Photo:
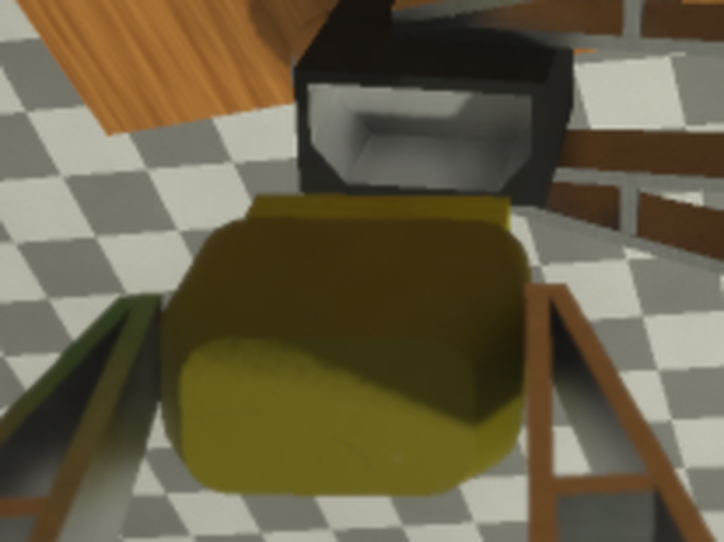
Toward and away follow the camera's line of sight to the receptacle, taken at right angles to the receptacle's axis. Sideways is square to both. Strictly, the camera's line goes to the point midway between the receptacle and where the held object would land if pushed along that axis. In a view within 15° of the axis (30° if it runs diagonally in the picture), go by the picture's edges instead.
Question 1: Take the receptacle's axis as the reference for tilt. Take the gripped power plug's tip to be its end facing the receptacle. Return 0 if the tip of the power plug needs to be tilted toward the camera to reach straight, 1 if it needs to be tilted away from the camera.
0
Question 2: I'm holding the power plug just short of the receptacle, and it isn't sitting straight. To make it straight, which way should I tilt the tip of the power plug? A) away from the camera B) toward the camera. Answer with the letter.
B
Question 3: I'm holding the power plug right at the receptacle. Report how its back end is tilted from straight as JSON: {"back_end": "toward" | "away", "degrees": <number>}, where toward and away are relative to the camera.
{"back_end": "toward", "degrees": 9}
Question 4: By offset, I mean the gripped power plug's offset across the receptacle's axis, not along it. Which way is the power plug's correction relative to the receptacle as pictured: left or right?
Left
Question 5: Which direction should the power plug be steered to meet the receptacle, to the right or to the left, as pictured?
It should be steered to the left.
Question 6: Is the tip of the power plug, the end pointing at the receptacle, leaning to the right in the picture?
No
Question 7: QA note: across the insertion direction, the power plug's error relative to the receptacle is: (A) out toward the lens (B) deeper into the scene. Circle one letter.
A
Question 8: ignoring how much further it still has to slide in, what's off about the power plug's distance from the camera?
it's too close
